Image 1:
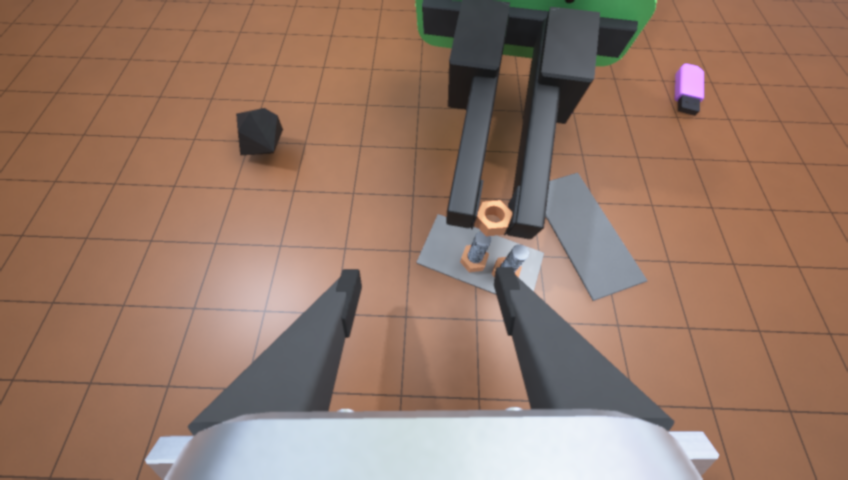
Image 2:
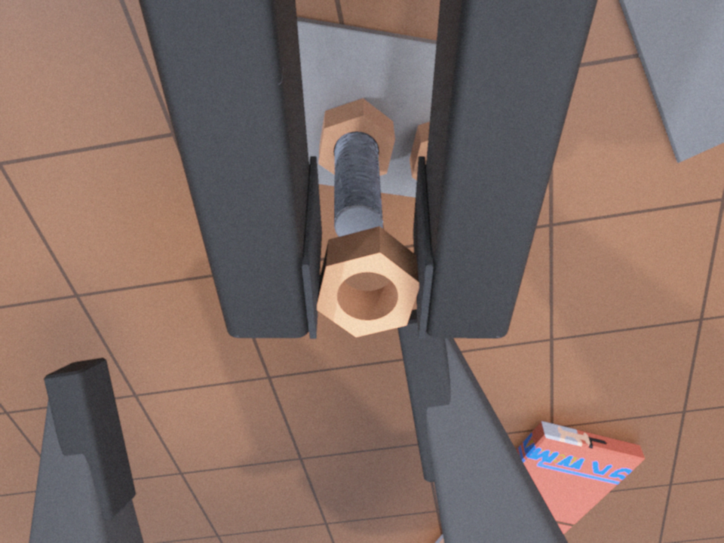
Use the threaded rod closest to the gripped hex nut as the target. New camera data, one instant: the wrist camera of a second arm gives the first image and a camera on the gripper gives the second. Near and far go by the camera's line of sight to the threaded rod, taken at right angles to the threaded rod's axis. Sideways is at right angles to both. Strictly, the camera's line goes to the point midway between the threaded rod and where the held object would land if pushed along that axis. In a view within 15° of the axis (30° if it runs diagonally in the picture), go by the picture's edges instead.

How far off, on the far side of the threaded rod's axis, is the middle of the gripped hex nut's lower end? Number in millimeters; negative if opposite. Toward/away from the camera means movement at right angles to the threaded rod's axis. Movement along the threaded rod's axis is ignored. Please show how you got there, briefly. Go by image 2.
Image 2: leading end at (367, 267), threaded rod at (358, 226)
Image 1: leading end at (491, 222), threaded rod at (483, 238)
Let g be the gap along the axis, d the offset away from image 2's camera, and s the offset to the right in image 2
s ≈ 1.1 mm
In image 2 it looks 5.9 mm out along the axis: 0.6 g + 0.8 d - 0.01 s = 5.9
In image 1 it looks 7.3 mm out along the axis: 0.45 g - 0.86 d + 0.24 s = 7.3
Solving: g = 12.2 mm, d = -1.8 mm
So: -1.8
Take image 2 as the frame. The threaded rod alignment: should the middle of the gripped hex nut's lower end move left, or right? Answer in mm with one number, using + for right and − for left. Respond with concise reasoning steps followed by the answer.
Leading end at (367, 267), threaded rod at (358, 226)
Gap along the axis ≈ 12.2 mm
Pushed straight on, it lands at (365, 217)
Its miss has a component of 7.2 px right
Scale that way ≈ 6.38 px/mm
Offset = 7.2 / 6.38 = 1.1 mm
So: -1.1
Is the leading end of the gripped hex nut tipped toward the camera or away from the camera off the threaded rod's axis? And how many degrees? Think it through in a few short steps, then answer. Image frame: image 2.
If it were straight, the gripped hex nut would be seen about 40° from end-on
It's seen about 35° from end-on
Its rear end leans 40 - 35 = 5° toward the camera, so its leading end points away from the camera
So: 5 deg away
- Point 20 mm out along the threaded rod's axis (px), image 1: (492, 217)
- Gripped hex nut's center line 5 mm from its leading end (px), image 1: (493, 216)
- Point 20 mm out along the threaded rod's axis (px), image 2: (361, 314)
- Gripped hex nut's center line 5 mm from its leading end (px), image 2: (367, 288)
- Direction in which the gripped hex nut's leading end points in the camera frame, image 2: [0.01, -0.59, 0.81]
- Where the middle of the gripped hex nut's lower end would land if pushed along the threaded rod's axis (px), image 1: (486, 235)
